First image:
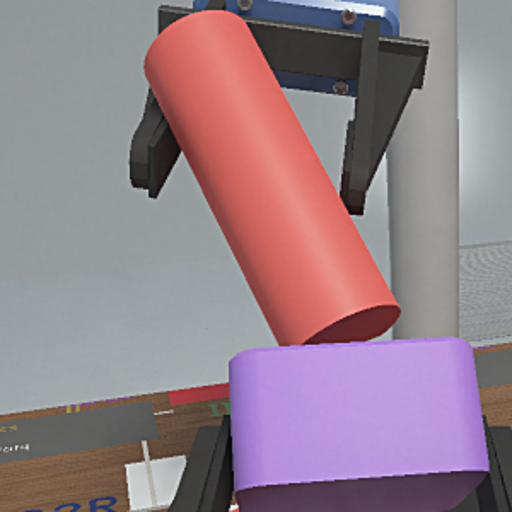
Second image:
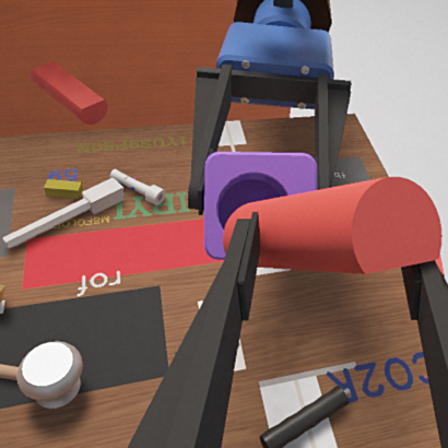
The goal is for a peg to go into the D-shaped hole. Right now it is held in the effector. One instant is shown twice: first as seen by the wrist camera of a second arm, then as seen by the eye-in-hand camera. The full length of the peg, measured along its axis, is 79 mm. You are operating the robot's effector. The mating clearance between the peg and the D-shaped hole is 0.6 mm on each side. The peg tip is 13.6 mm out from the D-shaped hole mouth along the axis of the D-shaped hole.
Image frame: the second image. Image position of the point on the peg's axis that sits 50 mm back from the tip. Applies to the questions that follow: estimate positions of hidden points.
(333, 236)
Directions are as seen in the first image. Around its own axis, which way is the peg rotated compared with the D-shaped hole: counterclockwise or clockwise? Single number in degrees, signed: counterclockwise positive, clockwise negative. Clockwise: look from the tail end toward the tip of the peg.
+7
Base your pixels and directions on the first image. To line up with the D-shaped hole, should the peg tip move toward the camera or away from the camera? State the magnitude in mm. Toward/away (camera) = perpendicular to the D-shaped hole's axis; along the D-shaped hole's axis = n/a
toward, 11 mm
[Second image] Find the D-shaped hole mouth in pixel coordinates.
(254, 209)
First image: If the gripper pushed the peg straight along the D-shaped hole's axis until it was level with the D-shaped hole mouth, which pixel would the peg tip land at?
(350, 398)
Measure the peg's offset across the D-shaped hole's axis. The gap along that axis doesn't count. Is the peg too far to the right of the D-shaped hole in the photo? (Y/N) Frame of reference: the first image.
N
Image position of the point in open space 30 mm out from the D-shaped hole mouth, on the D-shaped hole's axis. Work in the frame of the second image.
(258, 204)
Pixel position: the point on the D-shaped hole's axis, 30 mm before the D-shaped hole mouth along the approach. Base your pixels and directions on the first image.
(346, 244)
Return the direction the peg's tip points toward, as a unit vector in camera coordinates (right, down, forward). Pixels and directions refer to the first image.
[0.44, 0.87, -0.23]
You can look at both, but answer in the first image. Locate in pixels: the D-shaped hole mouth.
(359, 380)
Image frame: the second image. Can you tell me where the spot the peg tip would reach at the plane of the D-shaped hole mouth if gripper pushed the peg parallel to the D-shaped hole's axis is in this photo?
(256, 239)
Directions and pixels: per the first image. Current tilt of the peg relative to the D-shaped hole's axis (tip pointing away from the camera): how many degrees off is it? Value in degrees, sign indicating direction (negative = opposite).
+3
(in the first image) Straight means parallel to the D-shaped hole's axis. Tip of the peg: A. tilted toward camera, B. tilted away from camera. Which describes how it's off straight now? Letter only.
B
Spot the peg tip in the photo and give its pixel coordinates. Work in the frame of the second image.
(258, 239)
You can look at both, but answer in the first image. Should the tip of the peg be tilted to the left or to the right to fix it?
The tip should be tilted to the left.
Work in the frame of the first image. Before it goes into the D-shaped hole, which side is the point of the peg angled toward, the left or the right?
It's angled toward the right.
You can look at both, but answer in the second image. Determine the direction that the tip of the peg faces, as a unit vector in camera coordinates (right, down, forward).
[-0.51, 0.11, 0.86]
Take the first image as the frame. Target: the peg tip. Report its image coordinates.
(345, 338)
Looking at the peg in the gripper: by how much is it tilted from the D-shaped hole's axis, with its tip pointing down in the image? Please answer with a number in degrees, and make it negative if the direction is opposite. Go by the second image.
+1
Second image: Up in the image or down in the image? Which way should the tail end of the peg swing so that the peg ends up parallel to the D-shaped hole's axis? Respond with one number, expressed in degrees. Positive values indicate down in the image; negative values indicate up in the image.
+1
